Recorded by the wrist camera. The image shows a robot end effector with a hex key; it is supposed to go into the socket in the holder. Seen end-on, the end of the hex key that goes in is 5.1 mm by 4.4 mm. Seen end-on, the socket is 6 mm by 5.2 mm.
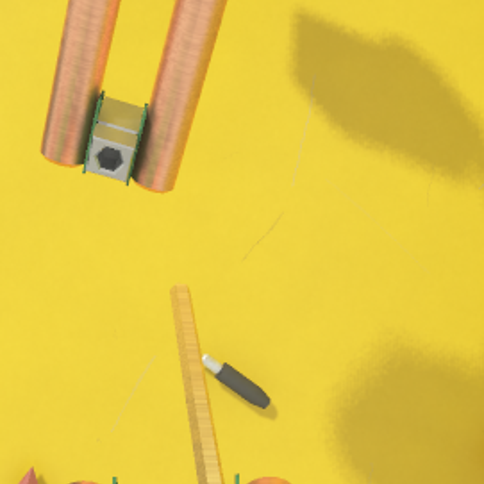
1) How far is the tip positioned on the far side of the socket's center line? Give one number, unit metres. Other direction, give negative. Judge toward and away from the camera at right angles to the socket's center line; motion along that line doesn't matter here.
0.0271
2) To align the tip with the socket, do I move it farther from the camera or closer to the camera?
Closer
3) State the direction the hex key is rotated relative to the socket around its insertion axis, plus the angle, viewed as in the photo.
counterclockwise, 8°
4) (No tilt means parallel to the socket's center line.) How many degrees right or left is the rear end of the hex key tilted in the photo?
9° right.
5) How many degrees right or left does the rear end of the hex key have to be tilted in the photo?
9° left.
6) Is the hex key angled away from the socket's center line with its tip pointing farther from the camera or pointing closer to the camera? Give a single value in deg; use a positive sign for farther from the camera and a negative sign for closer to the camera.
0
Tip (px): (179,290)
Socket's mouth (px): (109,160)
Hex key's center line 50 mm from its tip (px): (204,442)
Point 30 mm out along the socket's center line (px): (91,230)
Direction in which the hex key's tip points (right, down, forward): [-0.12, -0.69, 0.71]
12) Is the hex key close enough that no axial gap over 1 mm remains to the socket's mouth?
No
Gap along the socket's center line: 0.0057 m
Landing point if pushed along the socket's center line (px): (181,276)
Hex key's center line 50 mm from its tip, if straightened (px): (166,437)
